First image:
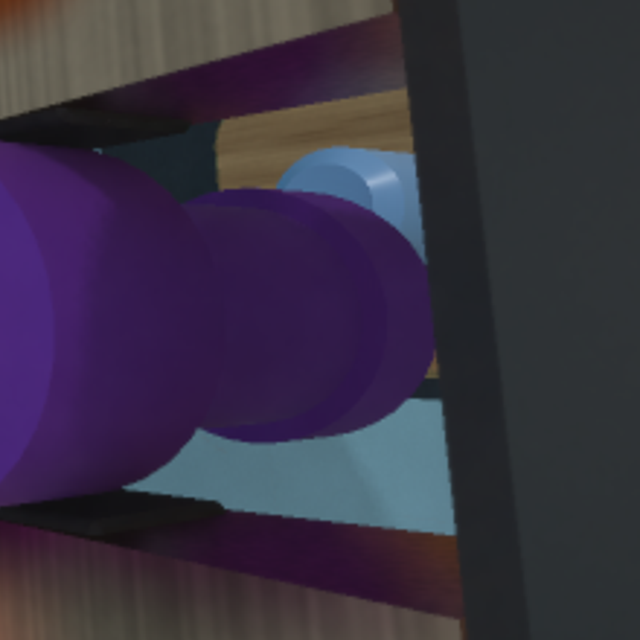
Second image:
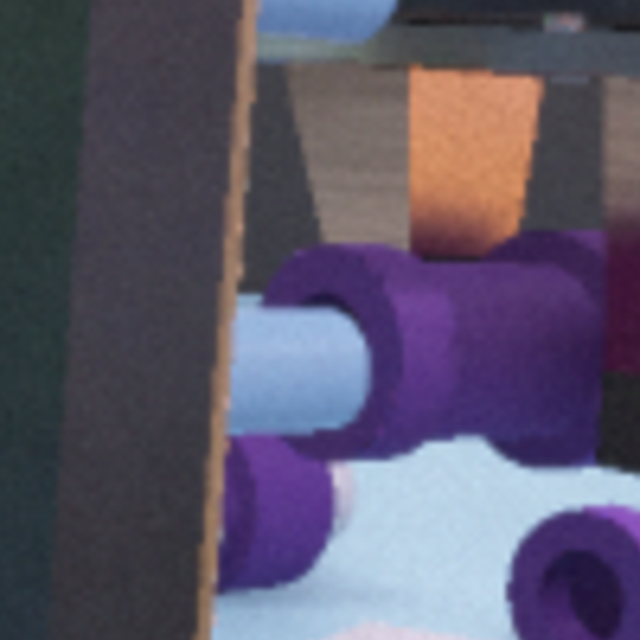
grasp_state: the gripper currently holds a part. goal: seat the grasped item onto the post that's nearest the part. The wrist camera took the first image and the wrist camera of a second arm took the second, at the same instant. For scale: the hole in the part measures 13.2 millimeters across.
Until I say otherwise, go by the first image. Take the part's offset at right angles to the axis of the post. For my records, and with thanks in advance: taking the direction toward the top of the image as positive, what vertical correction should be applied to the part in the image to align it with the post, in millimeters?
+10.8 mm

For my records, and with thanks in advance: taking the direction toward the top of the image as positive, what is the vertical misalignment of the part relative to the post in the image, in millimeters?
-10.8 mm

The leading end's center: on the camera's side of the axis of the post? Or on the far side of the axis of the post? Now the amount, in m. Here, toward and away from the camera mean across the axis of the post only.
camera's side, 0.0013 m

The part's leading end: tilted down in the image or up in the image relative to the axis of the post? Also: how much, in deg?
0 deg

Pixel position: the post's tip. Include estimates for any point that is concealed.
x=325, y=205

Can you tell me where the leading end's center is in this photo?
x=293, y=313

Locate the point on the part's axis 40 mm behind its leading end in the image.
x=6, y=319

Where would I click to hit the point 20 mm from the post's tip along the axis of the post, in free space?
x=204, y=199

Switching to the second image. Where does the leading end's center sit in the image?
x=323, y=353

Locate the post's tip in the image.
x=340, y=369

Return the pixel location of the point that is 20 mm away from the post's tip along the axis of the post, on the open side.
x=473, y=366

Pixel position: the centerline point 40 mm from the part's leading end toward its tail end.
x=568, y=349

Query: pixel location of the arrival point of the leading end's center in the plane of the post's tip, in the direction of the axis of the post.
x=269, y=353

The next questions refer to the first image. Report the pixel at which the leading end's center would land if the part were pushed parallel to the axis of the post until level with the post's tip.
x=338, y=312
